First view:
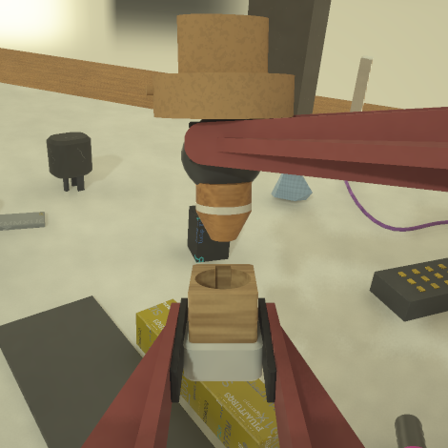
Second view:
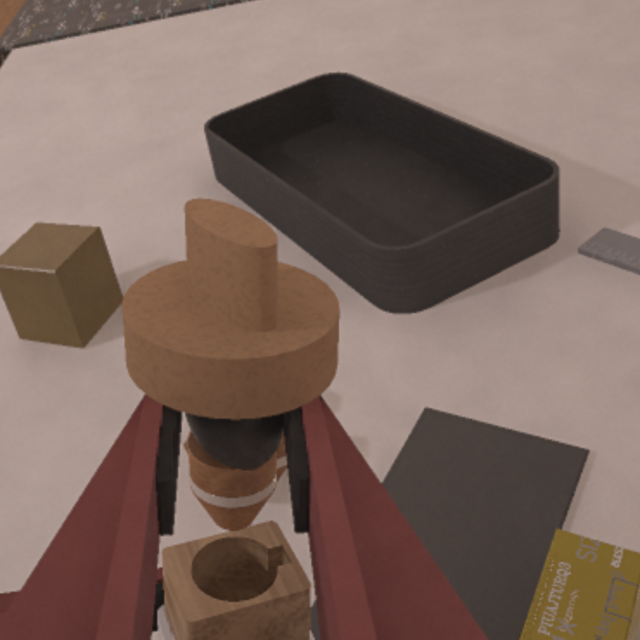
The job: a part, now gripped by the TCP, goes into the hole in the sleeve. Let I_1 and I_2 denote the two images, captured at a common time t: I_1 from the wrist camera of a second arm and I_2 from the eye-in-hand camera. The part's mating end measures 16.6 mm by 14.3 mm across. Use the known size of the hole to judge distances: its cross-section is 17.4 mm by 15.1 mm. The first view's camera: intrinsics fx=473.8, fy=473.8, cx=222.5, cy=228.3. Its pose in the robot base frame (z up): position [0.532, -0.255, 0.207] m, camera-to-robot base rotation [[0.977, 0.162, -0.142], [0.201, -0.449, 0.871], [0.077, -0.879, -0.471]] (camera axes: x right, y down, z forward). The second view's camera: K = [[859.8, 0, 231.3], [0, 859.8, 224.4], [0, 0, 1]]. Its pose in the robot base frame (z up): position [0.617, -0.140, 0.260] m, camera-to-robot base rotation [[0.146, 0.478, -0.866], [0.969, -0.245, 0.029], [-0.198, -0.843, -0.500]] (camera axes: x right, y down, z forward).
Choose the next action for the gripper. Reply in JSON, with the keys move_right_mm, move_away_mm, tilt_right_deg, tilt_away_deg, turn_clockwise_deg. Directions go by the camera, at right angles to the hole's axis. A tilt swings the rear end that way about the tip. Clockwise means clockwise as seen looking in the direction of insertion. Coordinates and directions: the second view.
{"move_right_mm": -0.1, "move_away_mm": 0.2, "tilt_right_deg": 0, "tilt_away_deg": 0, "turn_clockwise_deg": 12}
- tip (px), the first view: (223, 237)
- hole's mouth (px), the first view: (223, 278)
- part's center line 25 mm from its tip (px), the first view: (223, 141)
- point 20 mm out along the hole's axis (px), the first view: (223, 205)
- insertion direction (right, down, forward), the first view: [0.00, 0.96, 0.27]
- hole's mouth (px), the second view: (234, 567)
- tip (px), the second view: (233, 516)
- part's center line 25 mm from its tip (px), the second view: (231, 389)
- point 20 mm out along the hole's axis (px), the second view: (232, 473)
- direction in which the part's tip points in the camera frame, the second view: [0.01, 0.93, 0.38]
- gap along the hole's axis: 11 mm
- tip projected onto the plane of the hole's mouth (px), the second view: (234, 568)
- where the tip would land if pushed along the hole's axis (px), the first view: (223, 278)
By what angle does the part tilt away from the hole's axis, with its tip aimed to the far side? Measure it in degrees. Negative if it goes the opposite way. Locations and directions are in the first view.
0
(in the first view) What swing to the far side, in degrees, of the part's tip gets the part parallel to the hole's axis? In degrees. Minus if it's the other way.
0
